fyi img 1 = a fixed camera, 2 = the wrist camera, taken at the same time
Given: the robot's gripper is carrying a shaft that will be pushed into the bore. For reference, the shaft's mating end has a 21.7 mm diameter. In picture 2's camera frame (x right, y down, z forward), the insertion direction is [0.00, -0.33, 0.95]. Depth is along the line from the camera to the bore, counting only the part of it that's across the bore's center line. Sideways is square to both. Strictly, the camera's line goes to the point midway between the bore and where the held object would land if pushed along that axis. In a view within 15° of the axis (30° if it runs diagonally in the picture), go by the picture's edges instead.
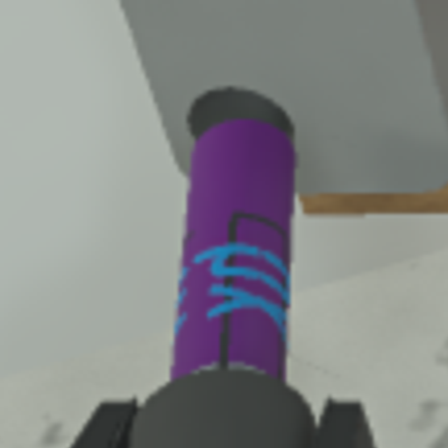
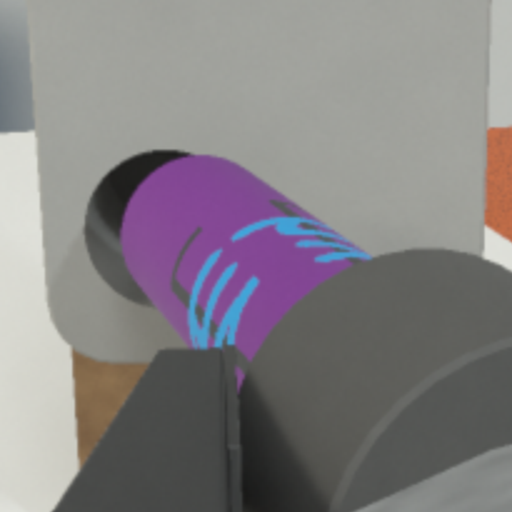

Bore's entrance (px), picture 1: (241, 128)
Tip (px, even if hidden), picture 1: (244, 152)
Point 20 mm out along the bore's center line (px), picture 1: (213, 193)
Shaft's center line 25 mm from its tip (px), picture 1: (238, 233)
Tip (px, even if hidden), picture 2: (195, 230)
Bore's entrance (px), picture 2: (166, 230)
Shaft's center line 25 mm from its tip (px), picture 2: (245, 276)
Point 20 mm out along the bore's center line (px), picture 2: (162, 267)
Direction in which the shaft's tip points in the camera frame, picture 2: [-0.25, -0.31, 0.92]
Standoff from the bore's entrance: 10 mm
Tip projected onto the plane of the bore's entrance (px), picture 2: (196, 213)
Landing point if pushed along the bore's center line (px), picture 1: (258, 119)

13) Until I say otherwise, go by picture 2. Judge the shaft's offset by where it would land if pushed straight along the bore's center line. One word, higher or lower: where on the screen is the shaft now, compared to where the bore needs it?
higher

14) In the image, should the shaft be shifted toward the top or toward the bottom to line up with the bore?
Toward the bottom

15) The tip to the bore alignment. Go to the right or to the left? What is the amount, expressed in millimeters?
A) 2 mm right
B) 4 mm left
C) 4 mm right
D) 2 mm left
B

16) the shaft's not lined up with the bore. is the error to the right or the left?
to the right

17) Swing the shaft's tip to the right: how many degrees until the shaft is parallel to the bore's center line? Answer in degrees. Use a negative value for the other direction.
14.5

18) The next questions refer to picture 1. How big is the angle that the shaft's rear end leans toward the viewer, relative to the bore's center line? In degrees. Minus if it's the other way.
7.5

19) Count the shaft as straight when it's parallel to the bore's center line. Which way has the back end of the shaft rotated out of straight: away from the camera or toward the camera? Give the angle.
Toward the camera, 7.5°
